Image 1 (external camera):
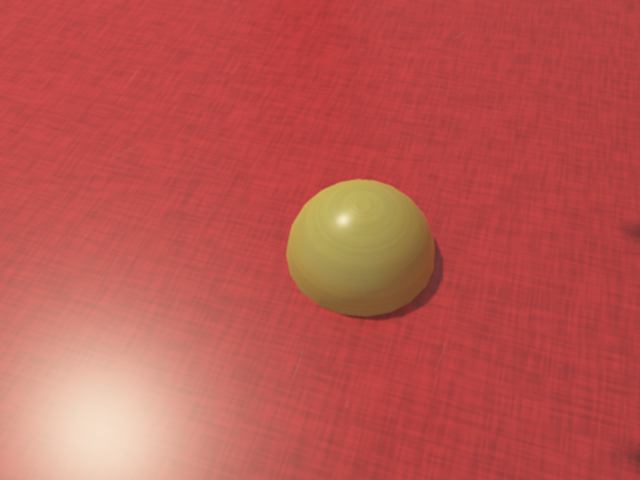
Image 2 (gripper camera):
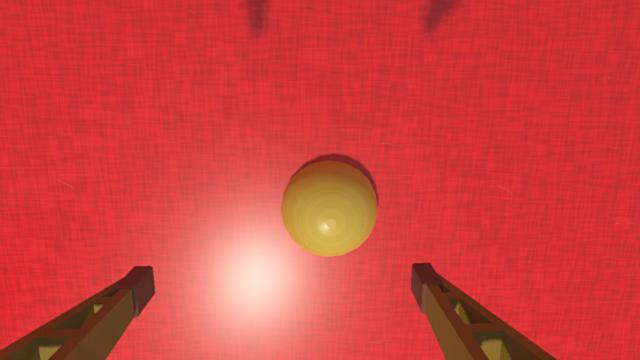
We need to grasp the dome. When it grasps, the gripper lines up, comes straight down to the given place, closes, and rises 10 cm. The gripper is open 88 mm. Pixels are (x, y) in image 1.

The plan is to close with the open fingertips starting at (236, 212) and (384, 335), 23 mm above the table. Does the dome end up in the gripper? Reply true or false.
false
